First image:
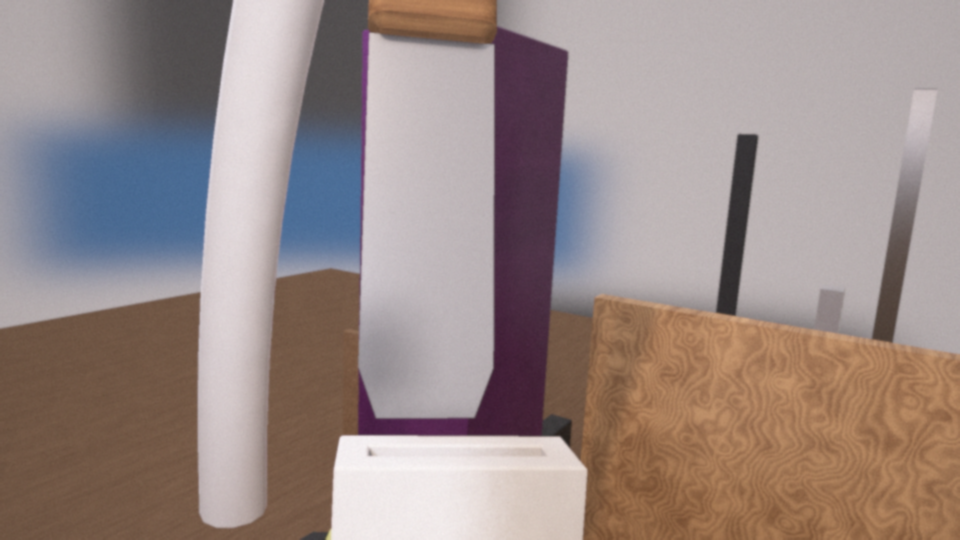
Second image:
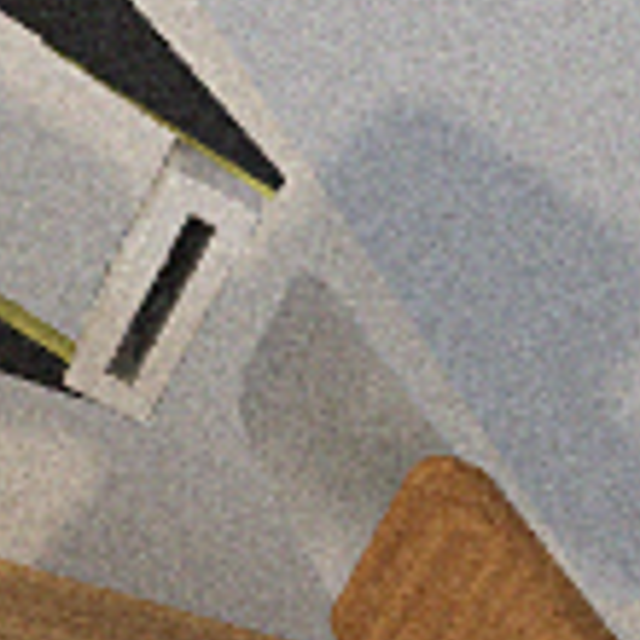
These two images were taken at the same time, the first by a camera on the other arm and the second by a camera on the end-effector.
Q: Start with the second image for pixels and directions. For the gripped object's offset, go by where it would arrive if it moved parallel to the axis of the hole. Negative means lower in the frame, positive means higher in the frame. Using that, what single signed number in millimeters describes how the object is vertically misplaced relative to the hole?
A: -3.2 mm
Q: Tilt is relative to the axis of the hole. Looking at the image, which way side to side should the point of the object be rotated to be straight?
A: Right
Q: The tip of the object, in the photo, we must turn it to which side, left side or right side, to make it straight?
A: right
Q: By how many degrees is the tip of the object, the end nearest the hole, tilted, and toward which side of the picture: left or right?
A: 11.8° to the left
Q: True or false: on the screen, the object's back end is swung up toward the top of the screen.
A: False
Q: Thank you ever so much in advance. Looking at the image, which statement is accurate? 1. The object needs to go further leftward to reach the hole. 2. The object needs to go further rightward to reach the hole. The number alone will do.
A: 1
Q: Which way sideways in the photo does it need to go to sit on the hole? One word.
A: left
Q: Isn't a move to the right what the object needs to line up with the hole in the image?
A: No
